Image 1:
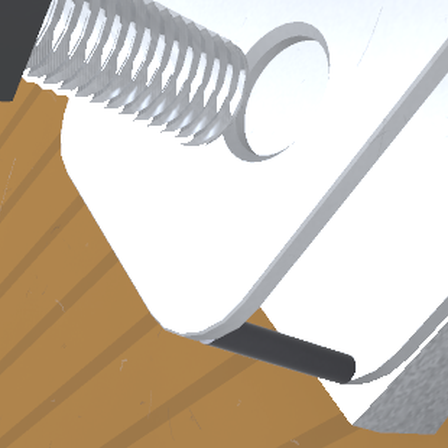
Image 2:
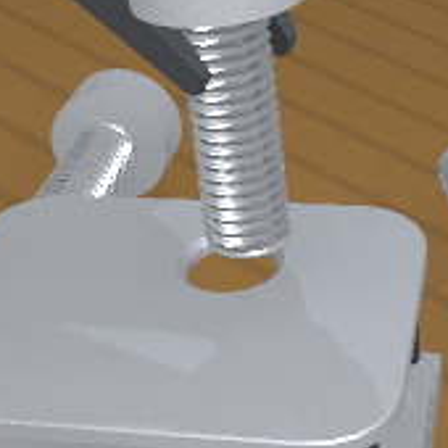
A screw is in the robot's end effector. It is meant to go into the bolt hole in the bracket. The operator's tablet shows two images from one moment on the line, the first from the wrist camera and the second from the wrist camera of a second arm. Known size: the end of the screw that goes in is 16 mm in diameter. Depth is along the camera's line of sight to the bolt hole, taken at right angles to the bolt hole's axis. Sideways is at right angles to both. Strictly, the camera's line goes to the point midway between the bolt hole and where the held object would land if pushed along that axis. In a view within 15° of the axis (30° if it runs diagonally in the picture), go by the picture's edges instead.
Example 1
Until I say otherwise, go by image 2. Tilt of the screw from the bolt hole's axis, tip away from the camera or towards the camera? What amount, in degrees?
Towards, 4 deg
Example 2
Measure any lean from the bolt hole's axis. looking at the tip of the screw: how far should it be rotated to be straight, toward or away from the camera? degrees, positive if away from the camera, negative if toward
+4°
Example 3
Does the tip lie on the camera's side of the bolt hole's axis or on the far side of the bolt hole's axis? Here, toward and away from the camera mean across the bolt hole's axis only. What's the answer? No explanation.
Camera's side
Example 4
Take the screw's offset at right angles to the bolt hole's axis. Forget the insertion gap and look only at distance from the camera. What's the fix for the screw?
Move it away from the camera.
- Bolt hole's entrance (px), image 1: [272, 92]
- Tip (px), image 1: [209, 96]
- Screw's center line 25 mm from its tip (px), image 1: [76, 33]
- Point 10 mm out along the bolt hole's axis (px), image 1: [221, 68]
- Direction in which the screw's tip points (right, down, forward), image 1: [0.80, 0.17, 0.58]
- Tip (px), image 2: [249, 238]
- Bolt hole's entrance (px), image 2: [230, 260]
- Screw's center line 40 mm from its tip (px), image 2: [224, 34]
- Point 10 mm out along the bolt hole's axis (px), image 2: [225, 215]
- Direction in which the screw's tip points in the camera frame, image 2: [0.10, 0.91, 0.40]
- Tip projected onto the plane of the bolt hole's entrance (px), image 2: [252, 269]
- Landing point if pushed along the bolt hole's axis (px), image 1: [244, 111]
